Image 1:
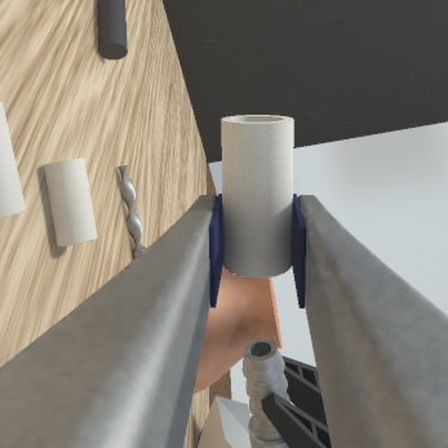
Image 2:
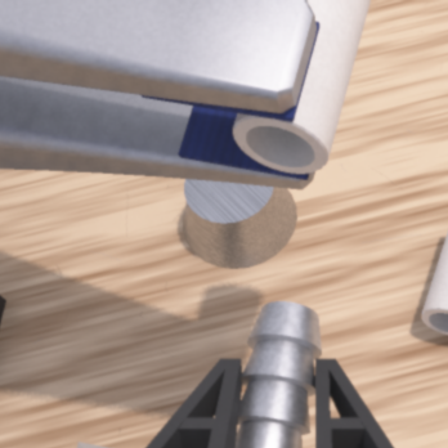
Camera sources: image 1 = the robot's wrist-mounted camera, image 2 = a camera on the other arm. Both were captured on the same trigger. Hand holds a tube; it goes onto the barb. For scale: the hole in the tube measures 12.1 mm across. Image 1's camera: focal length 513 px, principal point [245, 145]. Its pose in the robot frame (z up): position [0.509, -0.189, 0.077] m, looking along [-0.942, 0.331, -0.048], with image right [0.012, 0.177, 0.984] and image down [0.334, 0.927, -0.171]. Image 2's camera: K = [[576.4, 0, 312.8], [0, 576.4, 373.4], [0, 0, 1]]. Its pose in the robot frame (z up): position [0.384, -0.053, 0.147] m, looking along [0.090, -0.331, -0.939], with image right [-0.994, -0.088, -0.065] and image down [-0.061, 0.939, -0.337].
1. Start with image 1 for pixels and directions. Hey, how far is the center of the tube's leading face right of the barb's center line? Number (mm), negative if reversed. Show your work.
Leading end at [257, 264], barb at [260, 349]
Gap along the axis ≈ 28.8 mm
Pushed straight on, it lands at [272, 362]
Its miss has a component of 10.1 px right
Scale that way ≈ 3.79 px/mm
Offset = 10.1 / 3.79 = 2.7 mm
Final answer: 2.7
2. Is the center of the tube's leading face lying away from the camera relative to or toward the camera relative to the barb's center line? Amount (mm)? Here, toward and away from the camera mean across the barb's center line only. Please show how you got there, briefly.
Image 1: leading end at [257, 264], barb at [260, 349]
Image 2: leading end at [280, 147], barb at [290, 313]
Let g be the gap along the axis, d the offset away from image 1's camera, and s the offset to the right in image 1
s ≈ 2.7 mm
In image 1 it looks 19.0 mm out along the axis: 0.79 g + 0.62 d - 0.01 s = 19.0
In image 2 it looks -6.2 mm across the axis (right is positive): 0.99 d - 0.11 s = -6.2
Solving: g = 28.8 mm, d = -6.0 mm
Final answer: Toward, 6.0 mm
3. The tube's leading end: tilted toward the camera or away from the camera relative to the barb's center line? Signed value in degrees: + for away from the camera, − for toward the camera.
-6
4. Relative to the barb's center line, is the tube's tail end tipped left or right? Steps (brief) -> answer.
Leading end at [257, 264]
30 mm back along its center line: [257, 142]
If it were straight, that would be at [238, 147]
The difference has a component of 19.6 px right
At about 4.35 px/mm, that's 19.6 / 4.35 = 4.5 mm
Its tail end leans asin(4.5 / 30) = 9° that way, so its leading end points left
Final answer: Right
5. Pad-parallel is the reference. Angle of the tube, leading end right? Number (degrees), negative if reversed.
0
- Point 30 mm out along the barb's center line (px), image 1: [244, 250]
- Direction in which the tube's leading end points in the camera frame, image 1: [0.00, 0.99, 0.17]
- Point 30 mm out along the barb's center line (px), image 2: [316, 156]
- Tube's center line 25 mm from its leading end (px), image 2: [316, 19]
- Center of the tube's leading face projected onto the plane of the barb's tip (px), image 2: [251, 302]
